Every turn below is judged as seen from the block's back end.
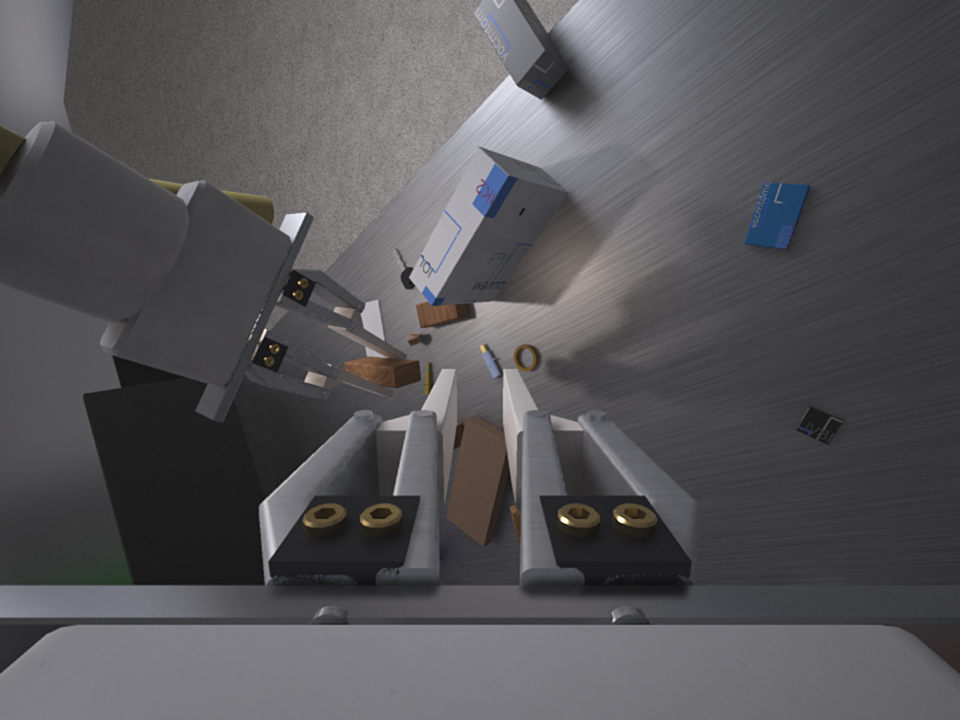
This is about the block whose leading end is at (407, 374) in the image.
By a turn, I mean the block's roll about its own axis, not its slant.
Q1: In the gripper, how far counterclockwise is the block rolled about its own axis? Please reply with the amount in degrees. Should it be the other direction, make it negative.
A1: -31
